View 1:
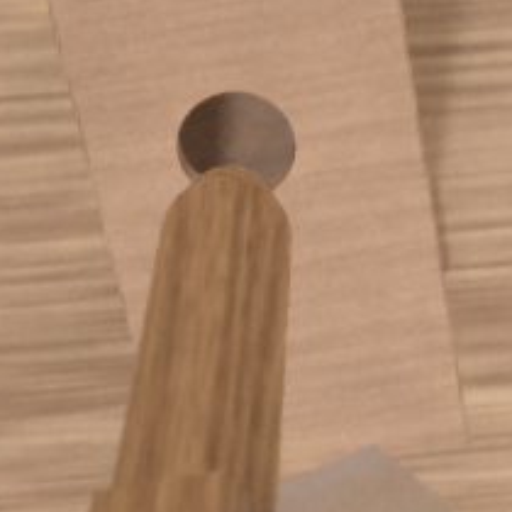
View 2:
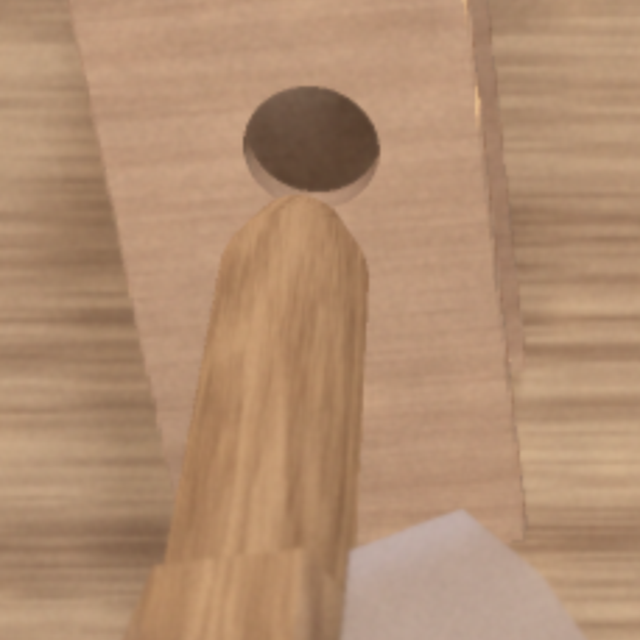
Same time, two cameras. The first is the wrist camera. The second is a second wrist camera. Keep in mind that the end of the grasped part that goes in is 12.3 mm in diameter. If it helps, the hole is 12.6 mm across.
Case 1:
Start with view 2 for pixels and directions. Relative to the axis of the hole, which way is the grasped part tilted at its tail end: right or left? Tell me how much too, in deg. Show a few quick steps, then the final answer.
Tip at x=298, y=238
50 mm back along its center line: x=259, y=575
If it were straight, that would be at x=231, y=592
The difference has a component of 24.7 px right
At about 15.51 px/mm, that's 24.7 / 15.51 = 1.6 mm
Its tail end leans asin(1.6 / 50) = 2° that way, so its tip points left
So: 2° right
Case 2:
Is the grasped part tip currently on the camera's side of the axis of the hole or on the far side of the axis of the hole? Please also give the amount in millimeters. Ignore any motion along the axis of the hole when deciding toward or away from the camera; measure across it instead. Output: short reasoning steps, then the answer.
View 2: tip at x=298, y=238, hole at x=311, y=148
View 1: tip at x=231, y=203, hole at x=236, y=147
Let g be the gap along the axis, d the offset away from view 2's camera, and s the offset to the right in view 2
s ≈ 0.4 mm
In view 2 it looks 7.7 mm out along the axis: 0.43 g + 0.9 d = 7.7
In view 1 it looks 5.5 mm out along the axis: 0.38 g - 0.92 d - 0.08 s = 5.5
Solving: g = 16.4 mm, d = 0.7 mm
So: 0.7 mm to the far side
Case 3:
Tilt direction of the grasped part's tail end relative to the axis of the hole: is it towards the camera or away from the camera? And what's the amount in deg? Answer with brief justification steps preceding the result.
If it were straight, the grasped part would be seen about 28° from end-on
It's seen about 26° from end-on
Its tail end leans 28 - 26 = 2° towards the camera, so its tip points away from the camera
So: 2° towards
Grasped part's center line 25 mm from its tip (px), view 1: x=215, y=329
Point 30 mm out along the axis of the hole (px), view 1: x=231, y=271
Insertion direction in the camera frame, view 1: [-0.08, -0.46, 0.88]
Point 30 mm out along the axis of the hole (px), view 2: x=280, y=308
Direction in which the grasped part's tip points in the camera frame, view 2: [-0.05, -0.49, 0.87]
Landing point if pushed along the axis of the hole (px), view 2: x=314, y=156
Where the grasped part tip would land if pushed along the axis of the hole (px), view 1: x=233, y=140
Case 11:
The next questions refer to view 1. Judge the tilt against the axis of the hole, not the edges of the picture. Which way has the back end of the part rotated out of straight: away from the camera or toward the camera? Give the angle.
Away from the camera, 2°
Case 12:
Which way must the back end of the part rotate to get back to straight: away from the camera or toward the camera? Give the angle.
Toward the camera, 2°
